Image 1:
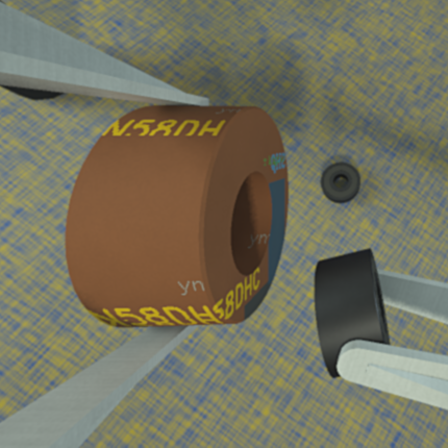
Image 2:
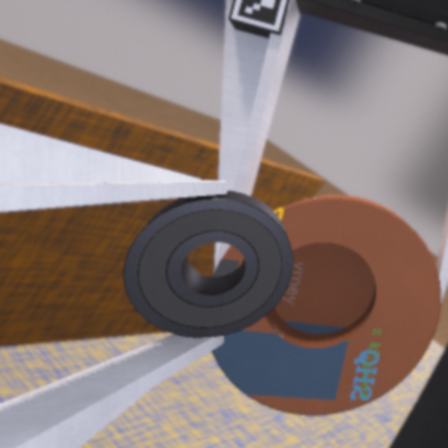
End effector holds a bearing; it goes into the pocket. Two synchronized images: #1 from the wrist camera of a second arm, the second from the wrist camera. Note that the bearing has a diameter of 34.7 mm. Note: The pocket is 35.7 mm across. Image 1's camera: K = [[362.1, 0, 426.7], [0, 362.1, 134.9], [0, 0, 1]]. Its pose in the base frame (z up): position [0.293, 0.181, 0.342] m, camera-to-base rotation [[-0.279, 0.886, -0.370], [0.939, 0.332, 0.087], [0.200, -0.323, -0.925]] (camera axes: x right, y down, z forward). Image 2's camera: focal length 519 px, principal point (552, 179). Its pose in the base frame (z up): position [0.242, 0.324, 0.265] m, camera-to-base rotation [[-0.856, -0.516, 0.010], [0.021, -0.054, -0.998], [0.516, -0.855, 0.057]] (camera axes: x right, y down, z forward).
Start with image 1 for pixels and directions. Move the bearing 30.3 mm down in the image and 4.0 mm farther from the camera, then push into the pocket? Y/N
No. That move goes the wrong way. Tilt the bearing's back end 12° down in the image, pivoting on its leading end. Move the bearing 30.3 mm up in the image and 4.0 mm farther from the camera. Then push it straight in.
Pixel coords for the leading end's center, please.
(328, 315)
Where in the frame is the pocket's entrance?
(254, 221)
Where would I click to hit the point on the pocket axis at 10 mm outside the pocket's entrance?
(283, 221)
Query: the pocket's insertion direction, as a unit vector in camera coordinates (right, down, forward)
[-1.00, 0.00, -0.07]
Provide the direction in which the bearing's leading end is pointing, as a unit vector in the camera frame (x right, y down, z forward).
[-0.97, 0.20, -0.14]
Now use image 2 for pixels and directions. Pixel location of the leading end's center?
(217, 253)
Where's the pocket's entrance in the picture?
(321, 295)
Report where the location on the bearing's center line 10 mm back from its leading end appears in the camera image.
(215, 261)
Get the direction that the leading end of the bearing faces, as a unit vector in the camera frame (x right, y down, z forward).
[-0.51, -0.11, 0.85]
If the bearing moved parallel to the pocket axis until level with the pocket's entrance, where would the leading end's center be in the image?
(240, 241)
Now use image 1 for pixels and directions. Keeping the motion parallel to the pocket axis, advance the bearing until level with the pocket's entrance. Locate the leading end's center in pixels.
(236, 318)
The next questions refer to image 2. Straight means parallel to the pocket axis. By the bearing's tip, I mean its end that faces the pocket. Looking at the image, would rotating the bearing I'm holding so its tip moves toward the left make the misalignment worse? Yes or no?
Yes
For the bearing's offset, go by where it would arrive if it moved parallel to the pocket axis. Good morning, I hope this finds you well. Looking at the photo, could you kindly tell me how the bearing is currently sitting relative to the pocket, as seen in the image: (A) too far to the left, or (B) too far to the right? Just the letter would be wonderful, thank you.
A
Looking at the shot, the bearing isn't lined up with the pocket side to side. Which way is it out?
Left
